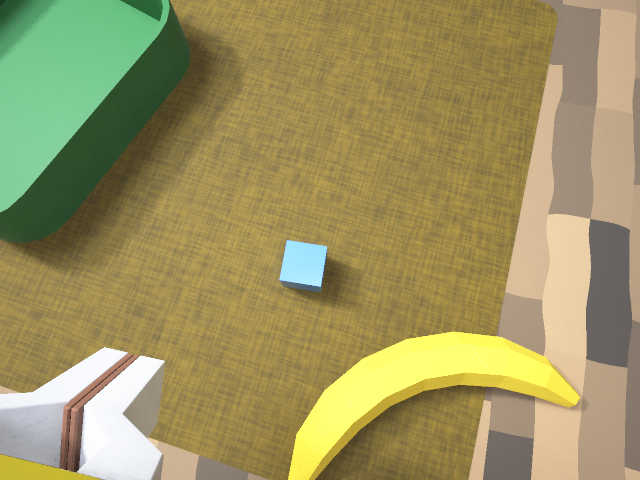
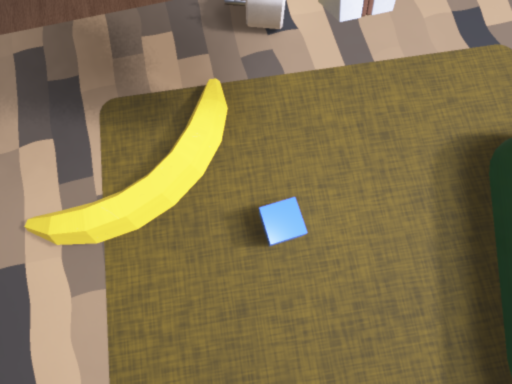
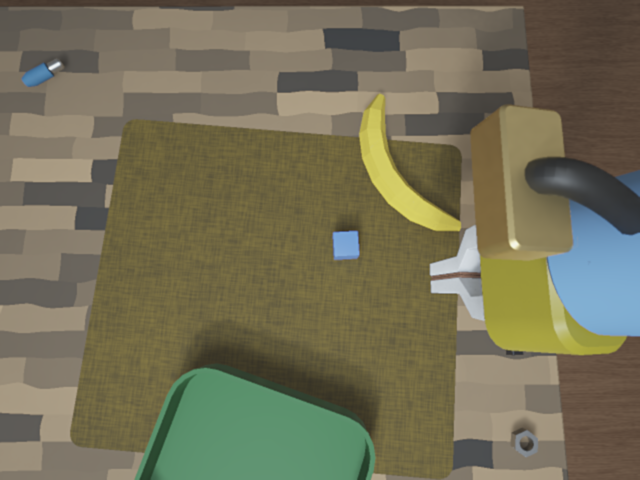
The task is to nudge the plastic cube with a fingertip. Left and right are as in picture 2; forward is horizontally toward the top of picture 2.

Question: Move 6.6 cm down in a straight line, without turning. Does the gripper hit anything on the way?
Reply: No.
